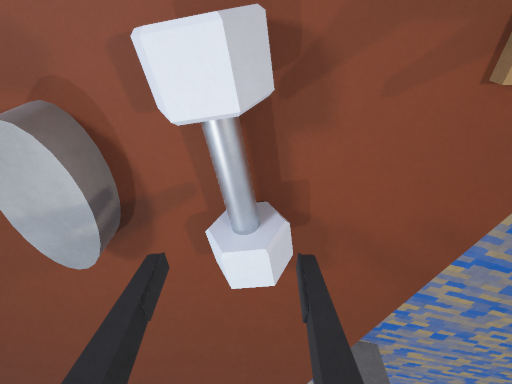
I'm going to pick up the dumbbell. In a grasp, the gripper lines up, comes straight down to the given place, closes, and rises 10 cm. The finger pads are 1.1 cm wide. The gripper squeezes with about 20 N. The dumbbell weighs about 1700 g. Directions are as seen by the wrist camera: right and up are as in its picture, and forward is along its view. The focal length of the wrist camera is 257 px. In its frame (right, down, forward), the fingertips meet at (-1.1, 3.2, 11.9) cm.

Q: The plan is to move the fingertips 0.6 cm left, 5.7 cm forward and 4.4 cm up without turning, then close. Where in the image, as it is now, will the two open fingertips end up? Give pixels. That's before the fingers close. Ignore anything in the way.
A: (188, 174) and (275, 173)

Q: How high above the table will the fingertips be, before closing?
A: 3.8 cm

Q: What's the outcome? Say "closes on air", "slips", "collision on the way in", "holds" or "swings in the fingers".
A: slips
